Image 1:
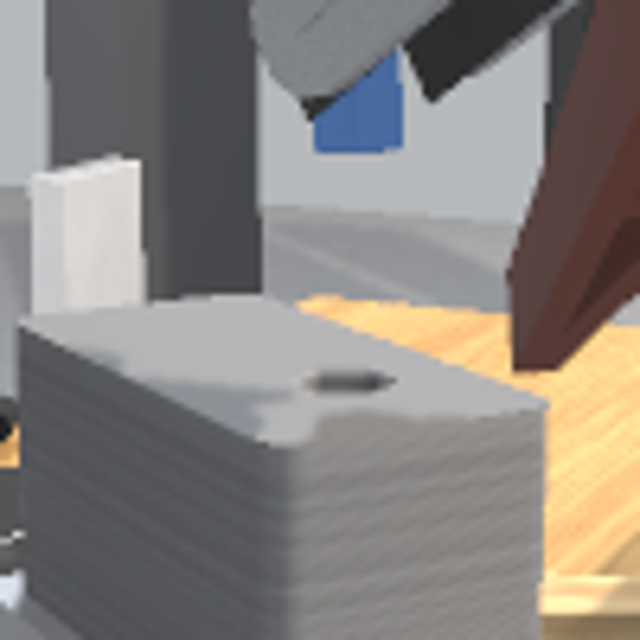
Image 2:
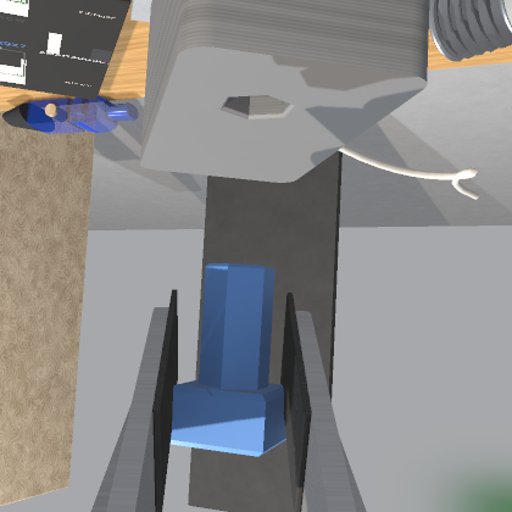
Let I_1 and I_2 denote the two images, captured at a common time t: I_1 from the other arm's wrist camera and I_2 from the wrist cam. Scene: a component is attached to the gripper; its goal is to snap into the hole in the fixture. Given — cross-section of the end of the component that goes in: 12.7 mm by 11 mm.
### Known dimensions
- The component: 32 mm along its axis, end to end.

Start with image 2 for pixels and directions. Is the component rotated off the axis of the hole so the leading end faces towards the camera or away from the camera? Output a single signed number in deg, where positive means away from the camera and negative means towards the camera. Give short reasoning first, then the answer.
If it were straight, the component would be seen about 84° from end-on
It's seen about 88° from end-on
Its back end leans 88 - 84 = 4° away from the camera, so its leading end points towards the camera
=> -4
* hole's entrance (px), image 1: (343, 380)
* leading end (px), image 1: (358, 150)
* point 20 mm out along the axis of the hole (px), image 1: (344, 225)
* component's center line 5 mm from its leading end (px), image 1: (356, 110)
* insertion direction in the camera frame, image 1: [0.01, 0.98, 0.18]
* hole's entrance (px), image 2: (257, 107)
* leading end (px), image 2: (240, 265)
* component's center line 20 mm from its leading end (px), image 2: (234, 377)
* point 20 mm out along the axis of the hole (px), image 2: (251, 215)
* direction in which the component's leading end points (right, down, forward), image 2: [0.06, -1.00, 0.02]
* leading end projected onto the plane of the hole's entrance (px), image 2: (249, 105)
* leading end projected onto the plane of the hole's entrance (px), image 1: (357, 380)
